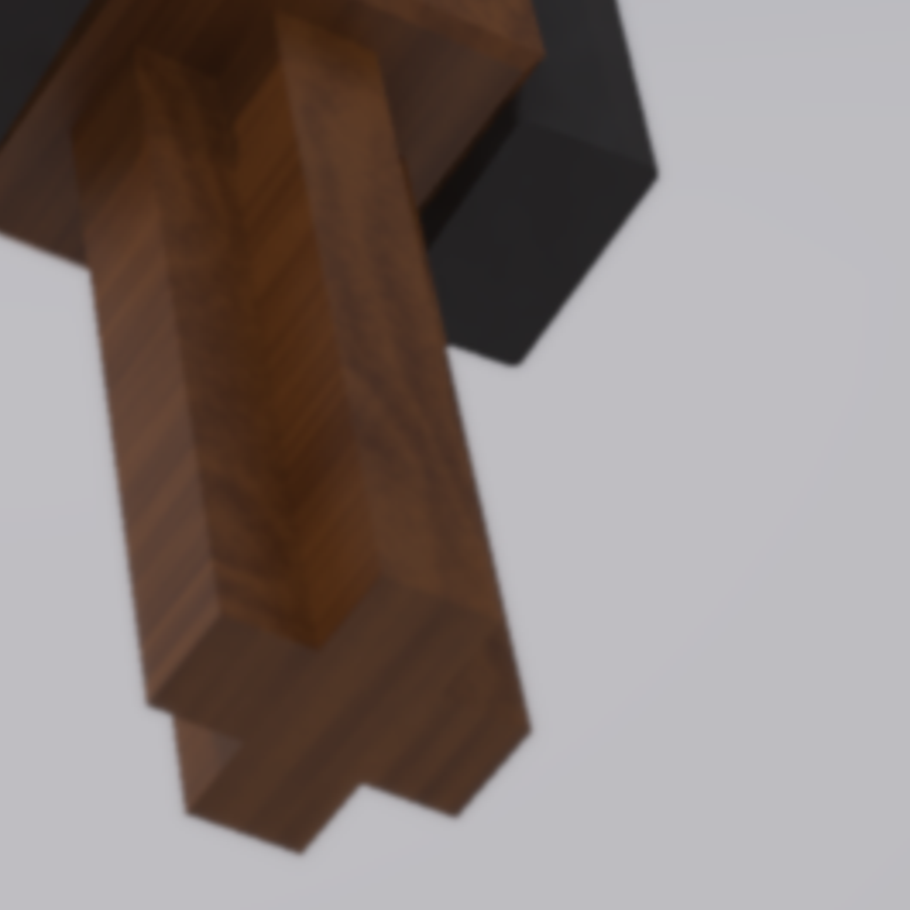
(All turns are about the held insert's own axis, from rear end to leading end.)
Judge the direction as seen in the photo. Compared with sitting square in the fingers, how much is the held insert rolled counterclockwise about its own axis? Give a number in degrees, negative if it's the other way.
-3

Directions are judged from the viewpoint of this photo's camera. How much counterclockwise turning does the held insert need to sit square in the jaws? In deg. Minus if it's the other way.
+3

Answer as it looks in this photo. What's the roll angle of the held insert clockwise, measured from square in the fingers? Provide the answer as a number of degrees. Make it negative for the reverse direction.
+3

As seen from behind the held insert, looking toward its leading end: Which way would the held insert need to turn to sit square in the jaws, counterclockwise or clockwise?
Clockwise
